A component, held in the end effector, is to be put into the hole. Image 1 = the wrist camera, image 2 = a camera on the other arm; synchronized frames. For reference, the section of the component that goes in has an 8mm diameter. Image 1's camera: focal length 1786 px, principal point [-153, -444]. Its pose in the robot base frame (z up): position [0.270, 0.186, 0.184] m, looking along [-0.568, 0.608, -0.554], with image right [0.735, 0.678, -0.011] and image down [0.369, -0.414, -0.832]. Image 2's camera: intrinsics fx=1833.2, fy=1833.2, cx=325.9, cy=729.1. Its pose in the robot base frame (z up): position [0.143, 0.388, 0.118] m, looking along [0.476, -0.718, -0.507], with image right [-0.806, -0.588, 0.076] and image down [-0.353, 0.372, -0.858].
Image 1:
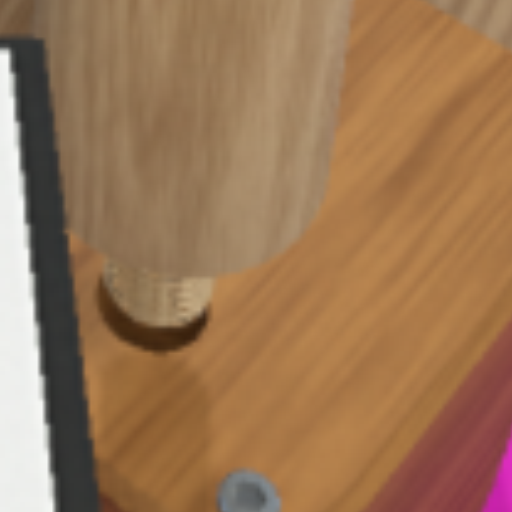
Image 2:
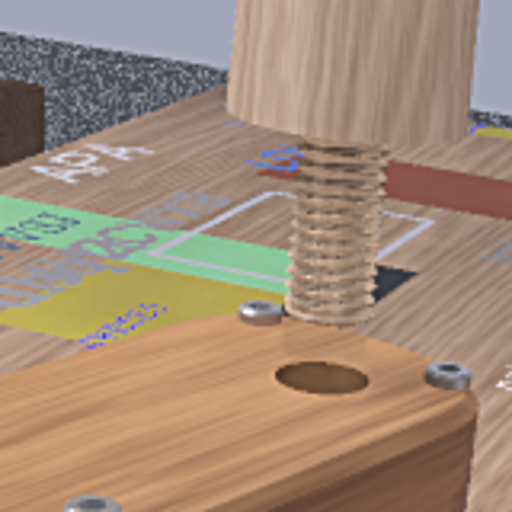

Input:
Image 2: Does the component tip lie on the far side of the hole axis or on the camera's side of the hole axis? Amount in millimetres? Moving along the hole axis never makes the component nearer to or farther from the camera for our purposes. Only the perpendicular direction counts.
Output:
2 mm to the far side
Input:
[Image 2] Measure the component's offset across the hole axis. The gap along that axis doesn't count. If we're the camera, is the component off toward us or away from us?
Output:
away from us
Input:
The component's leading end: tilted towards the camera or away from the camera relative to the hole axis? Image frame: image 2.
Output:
towards
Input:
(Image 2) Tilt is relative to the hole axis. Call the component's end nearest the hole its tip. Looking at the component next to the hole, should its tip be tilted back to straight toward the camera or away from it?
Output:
Its tip should be tilted back away from the camera.
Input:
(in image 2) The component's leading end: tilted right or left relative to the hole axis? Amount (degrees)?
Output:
1° left
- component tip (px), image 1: [158, 280]
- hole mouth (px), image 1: [152, 300]
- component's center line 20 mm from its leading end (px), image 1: [177, 109]
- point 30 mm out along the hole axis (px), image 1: [191, 30]
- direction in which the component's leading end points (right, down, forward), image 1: [0.04, 0.81, 0.59]
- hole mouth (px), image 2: [322, 378]
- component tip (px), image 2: [327, 314]
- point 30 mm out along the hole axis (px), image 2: [350, 21]
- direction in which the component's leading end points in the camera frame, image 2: [-0.10, 0.88, 0.47]
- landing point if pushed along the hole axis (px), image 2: [323, 371]
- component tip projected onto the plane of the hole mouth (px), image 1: [152, 322]
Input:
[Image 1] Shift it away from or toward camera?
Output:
Away
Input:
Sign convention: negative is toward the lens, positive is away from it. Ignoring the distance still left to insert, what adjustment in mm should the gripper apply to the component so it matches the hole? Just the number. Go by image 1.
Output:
2
